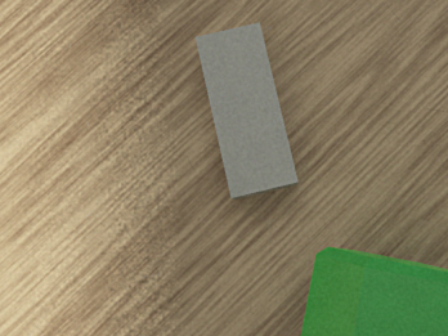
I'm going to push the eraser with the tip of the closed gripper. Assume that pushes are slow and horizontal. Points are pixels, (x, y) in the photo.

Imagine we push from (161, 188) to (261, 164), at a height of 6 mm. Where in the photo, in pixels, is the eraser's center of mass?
(247, 111)

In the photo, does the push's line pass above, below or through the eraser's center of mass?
Below it

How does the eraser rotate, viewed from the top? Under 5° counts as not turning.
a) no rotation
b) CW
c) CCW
c
